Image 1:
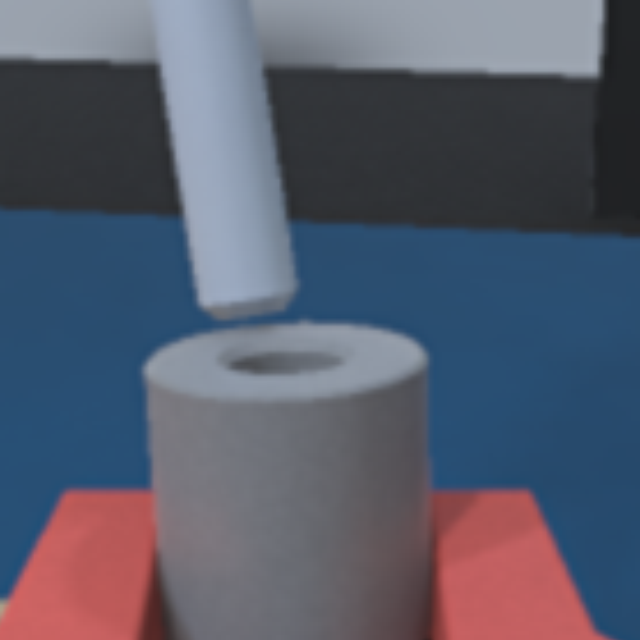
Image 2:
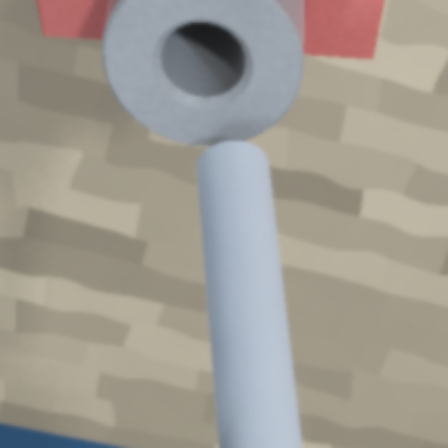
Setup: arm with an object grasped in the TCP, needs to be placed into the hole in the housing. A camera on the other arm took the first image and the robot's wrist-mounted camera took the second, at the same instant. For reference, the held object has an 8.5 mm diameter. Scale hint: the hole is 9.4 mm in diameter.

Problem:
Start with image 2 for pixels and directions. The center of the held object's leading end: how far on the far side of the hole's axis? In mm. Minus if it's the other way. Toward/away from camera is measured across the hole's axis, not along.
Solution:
11.4
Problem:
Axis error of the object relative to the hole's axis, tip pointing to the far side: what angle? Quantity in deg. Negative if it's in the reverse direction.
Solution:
-9
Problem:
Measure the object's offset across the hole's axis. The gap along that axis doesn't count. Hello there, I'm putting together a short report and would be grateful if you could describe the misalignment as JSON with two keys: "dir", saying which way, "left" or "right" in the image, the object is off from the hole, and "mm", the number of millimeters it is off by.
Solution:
{"dir": "right", "mm": 4.1}
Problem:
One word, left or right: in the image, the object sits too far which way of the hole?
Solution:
right
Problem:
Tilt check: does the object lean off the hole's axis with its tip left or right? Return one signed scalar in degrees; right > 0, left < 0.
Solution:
-8
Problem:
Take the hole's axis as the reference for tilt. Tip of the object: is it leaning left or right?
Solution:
Left.
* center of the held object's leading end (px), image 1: [251, 314]
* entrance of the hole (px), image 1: [286, 355]
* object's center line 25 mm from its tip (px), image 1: [204, 27]
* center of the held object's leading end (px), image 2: [231, 157]
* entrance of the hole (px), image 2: [202, 65]
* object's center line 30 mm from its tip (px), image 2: [252, 371]
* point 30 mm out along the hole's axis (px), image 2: [185, 247]
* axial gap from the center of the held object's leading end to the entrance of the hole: 0.7 mm
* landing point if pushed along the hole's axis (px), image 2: [231, 153]
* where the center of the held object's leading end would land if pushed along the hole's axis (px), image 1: [251, 322]
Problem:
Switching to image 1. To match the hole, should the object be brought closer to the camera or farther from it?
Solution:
Closer
